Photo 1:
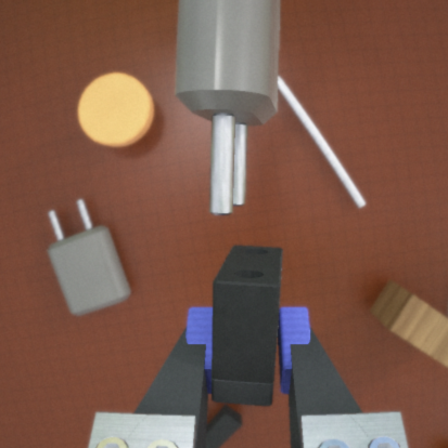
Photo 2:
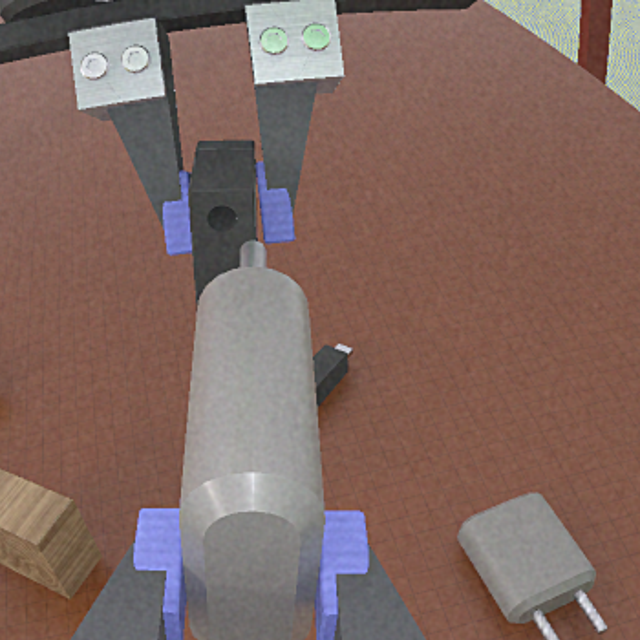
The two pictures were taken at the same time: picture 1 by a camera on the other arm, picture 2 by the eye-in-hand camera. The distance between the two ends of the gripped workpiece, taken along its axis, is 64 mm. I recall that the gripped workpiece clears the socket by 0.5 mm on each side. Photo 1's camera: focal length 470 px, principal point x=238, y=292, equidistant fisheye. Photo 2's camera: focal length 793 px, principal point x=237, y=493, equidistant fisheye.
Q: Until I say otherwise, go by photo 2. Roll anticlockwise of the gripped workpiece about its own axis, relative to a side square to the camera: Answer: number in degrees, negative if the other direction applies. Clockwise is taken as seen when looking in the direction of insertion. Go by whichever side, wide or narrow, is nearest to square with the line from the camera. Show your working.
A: Across its tip, its midline runs from x=240, y=294 to x=264, y=294
Square to the camera, that would run from x=240, y=294 to x=264, y=294
So it's rolled about 0°
=> 0
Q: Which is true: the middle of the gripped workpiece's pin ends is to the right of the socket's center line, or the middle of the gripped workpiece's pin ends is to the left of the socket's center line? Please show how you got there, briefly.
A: Tip at x=252, y=294, socket at x=224, y=263
Gap along the axis ≈ 10.5 mm
Pushed straight in, it lands at x=253, y=265
Its miss has a component of 28.6 px to the right
Scale that way ≈ 5.3 px/mm
Offset = 28.6 / 5.3 = 5.4 mm
=> right
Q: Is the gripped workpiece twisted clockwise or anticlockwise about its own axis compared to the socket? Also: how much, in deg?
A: clockwise, 2°
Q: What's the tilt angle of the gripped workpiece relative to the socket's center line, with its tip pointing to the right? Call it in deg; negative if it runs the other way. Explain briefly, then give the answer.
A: Tip at x=252, y=294
50 mm back along its center line: x=251, y=511
If it were straight, that would be at x=249, y=501
The difference has a component of 2.6 px to the right
At about 7.55 px/mm, that's 2.6 / 7.55 = 0.3 mm
Its back end leans asin(0.3 / 50) = 0° that way
=> 0
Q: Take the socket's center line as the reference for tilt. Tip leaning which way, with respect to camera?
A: Toward the camera.
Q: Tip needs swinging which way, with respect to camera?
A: Away from the camera.
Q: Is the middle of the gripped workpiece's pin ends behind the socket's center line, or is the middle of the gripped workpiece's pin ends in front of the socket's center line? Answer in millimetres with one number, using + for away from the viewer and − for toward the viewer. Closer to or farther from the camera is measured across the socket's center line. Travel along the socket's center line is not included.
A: 0.2
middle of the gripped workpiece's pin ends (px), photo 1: x=228, y=209
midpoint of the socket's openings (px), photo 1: x=252, y=261
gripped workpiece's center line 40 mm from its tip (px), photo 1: x=235, y=17
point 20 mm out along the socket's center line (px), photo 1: x=256, y=164
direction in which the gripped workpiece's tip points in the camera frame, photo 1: [-0.03, 0.96, 0.27]
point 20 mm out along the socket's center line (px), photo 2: x=220, y=322
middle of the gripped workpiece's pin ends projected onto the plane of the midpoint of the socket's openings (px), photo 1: x=227, y=259
